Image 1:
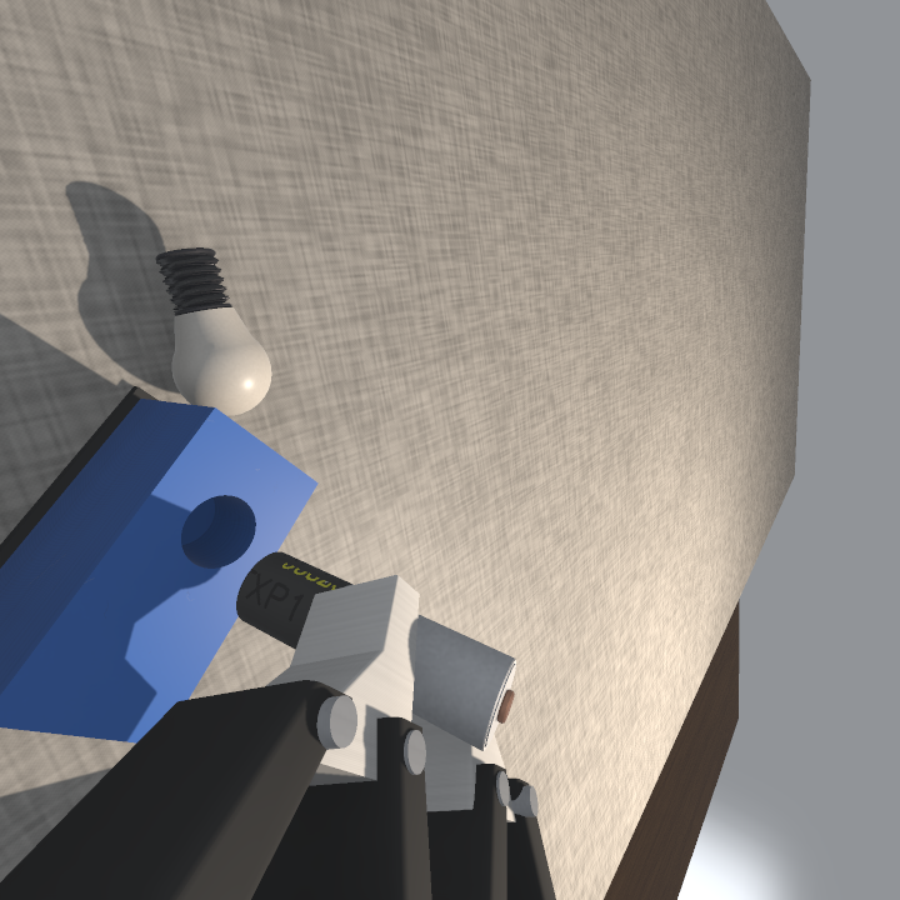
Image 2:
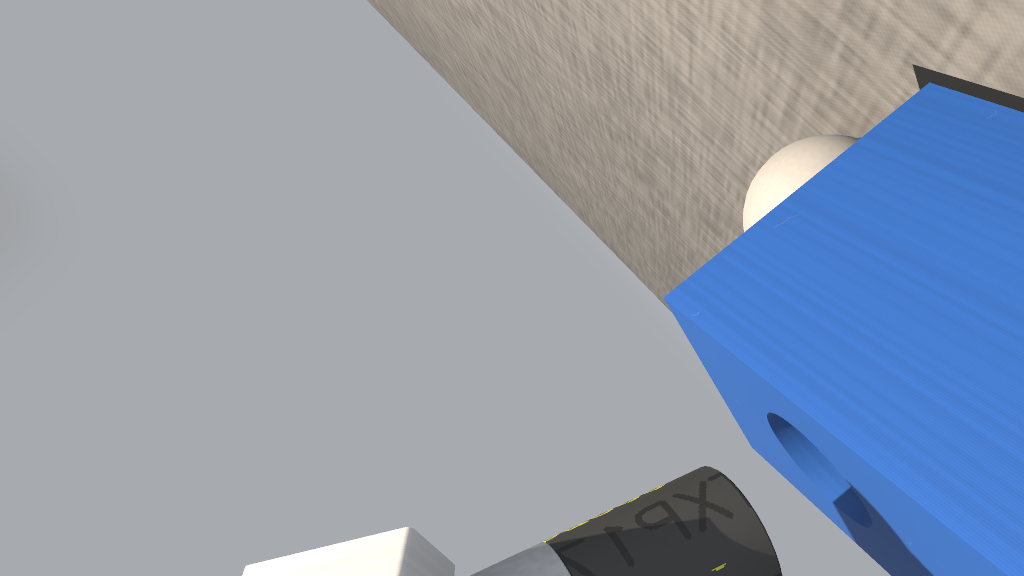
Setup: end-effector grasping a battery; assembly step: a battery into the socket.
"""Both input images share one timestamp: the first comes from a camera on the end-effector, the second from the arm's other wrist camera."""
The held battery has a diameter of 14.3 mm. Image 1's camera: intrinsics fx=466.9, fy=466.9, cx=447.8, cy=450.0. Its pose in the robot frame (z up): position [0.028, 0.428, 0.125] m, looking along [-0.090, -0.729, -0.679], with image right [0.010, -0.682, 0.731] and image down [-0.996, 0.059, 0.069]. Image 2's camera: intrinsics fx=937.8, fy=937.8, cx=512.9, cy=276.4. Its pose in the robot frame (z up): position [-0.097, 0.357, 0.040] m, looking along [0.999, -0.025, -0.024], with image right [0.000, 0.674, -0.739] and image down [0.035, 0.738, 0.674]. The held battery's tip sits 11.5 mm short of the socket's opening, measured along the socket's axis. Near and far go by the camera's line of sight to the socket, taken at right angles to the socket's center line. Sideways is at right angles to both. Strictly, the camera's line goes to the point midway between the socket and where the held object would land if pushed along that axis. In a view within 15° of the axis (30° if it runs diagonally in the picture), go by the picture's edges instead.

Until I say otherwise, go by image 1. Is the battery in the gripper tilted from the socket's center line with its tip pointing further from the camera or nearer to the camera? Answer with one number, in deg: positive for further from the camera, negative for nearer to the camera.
-20
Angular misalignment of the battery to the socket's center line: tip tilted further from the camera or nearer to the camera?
Nearer
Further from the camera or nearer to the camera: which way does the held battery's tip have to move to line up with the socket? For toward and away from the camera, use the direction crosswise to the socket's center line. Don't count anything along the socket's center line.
Nearer
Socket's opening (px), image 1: [220, 531]
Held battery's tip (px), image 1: [264, 585]
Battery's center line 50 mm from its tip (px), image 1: [502, 704]
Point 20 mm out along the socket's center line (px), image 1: [273, 556]
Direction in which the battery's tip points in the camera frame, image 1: [-0.90, -0.28, 0.34]
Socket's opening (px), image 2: [817, 469]
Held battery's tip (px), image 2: [739, 534]
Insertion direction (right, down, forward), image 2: [0.78, -0.62, 0.07]
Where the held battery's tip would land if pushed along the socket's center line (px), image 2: [831, 457]
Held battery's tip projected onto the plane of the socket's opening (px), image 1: [235, 569]
